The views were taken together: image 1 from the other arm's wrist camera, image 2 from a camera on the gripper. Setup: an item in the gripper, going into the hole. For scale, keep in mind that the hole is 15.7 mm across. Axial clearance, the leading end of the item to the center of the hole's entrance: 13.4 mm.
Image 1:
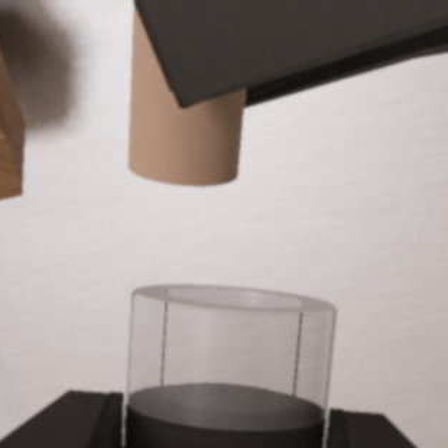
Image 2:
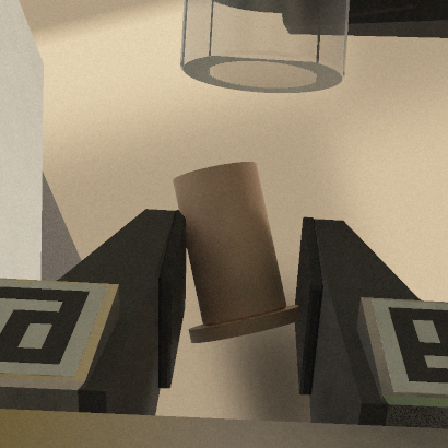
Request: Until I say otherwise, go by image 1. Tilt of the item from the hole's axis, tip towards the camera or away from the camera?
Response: away
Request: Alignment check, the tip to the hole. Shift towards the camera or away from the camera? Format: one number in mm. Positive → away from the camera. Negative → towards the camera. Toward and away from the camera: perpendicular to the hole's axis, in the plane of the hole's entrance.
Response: -6.8
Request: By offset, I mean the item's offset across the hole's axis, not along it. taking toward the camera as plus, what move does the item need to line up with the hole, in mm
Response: +6.8 mm
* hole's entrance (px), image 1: x=234, y=297
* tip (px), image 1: x=183, y=170
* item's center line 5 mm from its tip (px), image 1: x=186, y=126
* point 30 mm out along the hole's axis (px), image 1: x=255, y=15
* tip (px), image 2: x=214, y=172
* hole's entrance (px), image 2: x=262, y=75
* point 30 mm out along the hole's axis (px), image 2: x=250, y=286
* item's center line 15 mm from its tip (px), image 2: x=235, y=269
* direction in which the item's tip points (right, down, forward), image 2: [-0.21, -0.98, 0.03]
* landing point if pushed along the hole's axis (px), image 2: x=219, y=83
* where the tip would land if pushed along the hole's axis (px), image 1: x=176, y=286
